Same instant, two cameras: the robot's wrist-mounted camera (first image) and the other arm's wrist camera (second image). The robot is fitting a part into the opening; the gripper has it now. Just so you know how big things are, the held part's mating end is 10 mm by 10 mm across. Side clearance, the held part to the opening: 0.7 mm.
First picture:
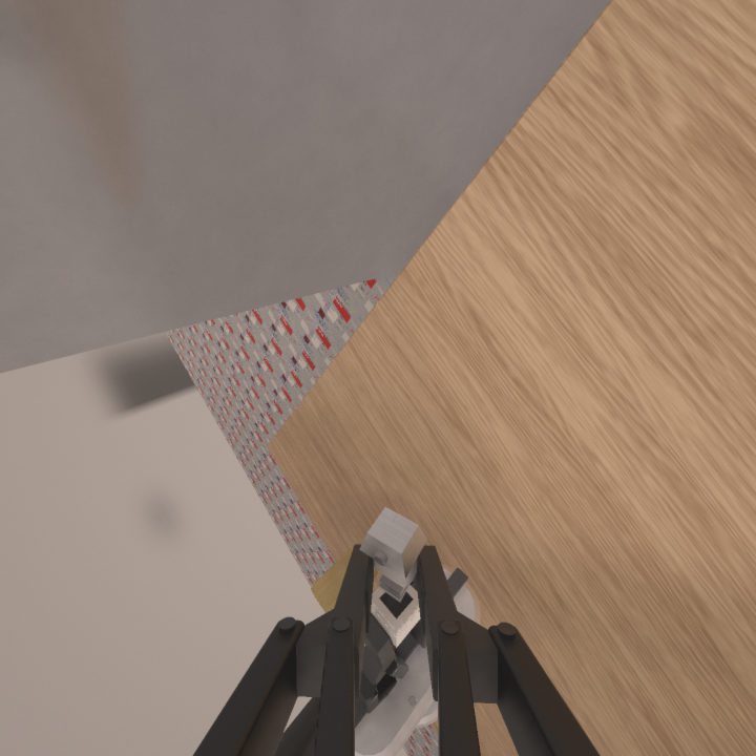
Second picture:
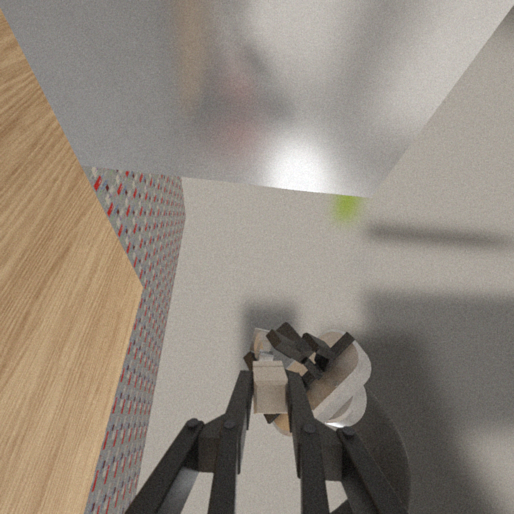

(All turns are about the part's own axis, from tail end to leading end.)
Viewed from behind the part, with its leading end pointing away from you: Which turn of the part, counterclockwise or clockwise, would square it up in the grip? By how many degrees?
32° counterclockwise
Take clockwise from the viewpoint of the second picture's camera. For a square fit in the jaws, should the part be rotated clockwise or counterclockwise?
clockwise
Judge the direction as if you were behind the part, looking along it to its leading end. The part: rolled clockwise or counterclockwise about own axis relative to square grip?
clockwise
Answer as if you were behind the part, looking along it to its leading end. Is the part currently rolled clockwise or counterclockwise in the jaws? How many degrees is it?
32° clockwise
